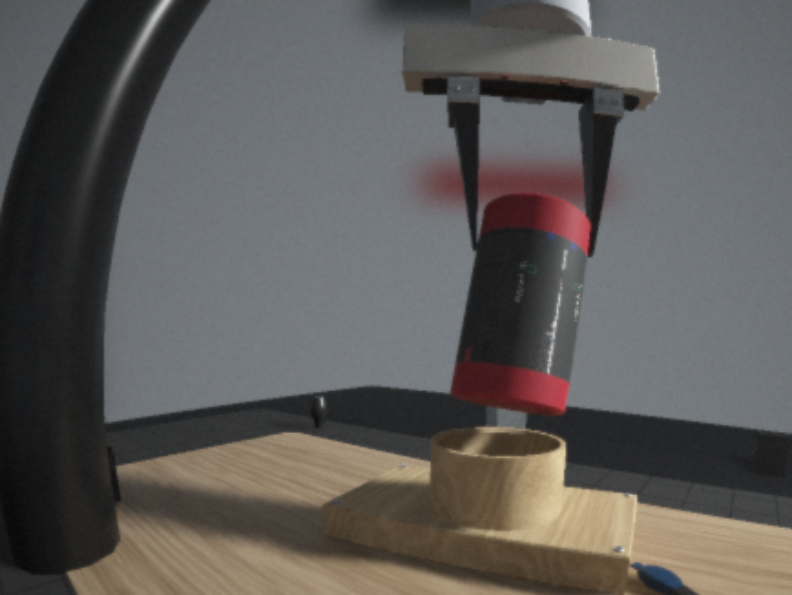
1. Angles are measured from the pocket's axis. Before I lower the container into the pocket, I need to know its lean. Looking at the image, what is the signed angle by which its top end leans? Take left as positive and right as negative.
-8.0°
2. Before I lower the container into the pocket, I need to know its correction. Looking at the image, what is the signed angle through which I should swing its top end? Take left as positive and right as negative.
8.0°
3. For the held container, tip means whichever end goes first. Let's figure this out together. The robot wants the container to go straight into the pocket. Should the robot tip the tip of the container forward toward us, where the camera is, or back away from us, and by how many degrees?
Back away from us, 12.7 degrees.
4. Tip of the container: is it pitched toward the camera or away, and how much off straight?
Toward, 12.7°
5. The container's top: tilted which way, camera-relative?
Away from the camera.
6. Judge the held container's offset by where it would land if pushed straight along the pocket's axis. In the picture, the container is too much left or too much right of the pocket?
Too much right
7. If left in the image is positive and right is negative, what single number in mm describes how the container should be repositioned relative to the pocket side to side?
+3.7 mm
